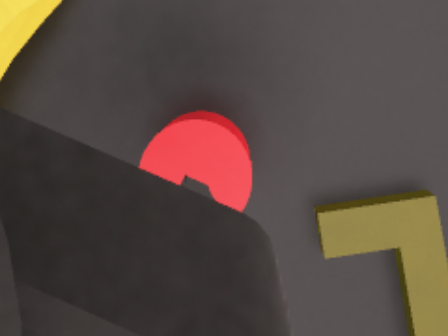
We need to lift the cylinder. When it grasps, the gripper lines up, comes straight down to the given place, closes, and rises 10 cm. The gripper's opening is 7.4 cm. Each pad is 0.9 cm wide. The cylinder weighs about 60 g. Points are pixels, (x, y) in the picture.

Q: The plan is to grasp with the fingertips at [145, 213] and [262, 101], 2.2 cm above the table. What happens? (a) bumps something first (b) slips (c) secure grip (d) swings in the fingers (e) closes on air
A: c
